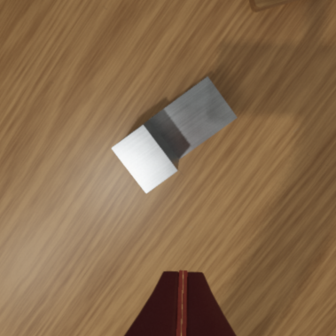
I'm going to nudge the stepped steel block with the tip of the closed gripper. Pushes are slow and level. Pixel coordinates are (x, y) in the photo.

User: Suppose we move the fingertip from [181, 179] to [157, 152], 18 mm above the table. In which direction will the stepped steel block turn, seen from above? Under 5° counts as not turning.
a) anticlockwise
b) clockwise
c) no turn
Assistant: b
